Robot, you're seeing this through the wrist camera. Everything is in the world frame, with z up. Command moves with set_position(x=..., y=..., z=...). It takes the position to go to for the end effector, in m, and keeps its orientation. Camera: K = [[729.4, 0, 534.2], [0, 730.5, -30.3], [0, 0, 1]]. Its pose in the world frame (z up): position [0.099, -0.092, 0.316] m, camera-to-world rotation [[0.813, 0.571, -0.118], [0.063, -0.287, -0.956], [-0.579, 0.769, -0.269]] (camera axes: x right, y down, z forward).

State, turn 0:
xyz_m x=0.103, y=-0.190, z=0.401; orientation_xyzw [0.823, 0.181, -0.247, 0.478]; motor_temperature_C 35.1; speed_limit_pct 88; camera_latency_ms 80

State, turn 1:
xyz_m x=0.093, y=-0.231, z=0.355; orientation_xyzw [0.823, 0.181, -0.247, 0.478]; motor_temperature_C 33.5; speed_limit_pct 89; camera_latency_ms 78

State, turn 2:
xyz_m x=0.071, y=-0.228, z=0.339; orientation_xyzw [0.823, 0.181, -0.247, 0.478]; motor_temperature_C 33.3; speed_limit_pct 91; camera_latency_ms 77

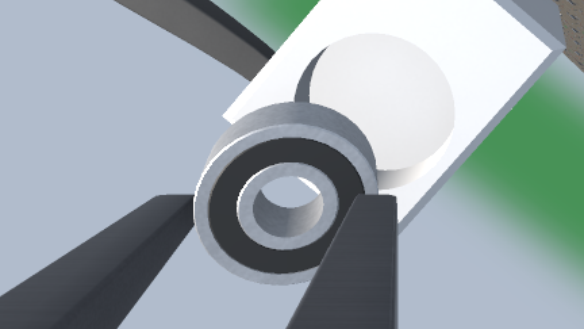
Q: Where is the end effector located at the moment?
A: x=0.071, y=-0.228, z=0.339

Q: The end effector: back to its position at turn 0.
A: set_position(x=0.103, y=-0.190, z=0.401)

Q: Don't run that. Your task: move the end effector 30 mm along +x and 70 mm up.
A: set_position(x=0.101, y=-0.228, z=0.409)
